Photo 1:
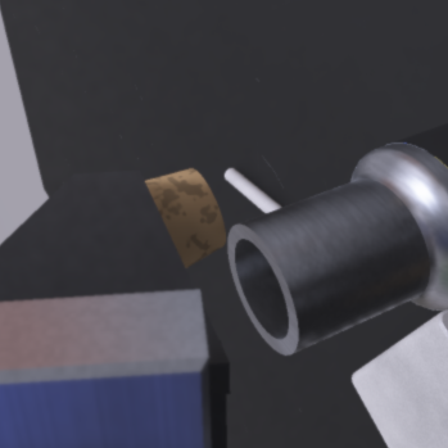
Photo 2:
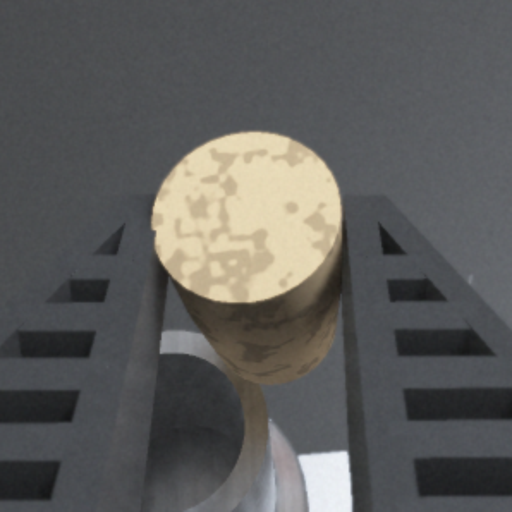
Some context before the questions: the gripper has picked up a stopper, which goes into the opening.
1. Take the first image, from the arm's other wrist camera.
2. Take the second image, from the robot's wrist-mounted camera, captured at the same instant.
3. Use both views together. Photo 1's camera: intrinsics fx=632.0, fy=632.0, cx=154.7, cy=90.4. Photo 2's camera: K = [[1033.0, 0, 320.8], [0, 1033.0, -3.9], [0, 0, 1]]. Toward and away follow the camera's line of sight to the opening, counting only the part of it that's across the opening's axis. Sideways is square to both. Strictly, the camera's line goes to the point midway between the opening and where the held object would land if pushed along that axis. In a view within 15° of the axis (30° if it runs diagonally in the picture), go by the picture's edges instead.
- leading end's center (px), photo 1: (205, 207)
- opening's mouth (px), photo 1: (259, 288)
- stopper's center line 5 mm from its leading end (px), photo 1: (180, 217)
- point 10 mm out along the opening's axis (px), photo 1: (209, 308)
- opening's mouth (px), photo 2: (166, 429)
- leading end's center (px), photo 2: (274, 321)
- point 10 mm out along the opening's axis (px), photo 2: (155, 398)
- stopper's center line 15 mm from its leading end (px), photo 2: (259, 264)
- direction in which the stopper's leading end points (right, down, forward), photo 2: [0.07, 0.65, 0.76]
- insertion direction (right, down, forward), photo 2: [0.00, 0.65, 0.76]
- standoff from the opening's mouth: 0.0046 m
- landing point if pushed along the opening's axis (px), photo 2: (275, 337)
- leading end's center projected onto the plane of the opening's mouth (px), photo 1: (228, 199)

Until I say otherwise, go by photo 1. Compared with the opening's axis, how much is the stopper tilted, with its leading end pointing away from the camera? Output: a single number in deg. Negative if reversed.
-3.3

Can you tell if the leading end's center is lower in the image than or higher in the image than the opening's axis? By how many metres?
0.0163 m higher

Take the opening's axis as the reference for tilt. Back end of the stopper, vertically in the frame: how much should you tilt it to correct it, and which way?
2.8°, up
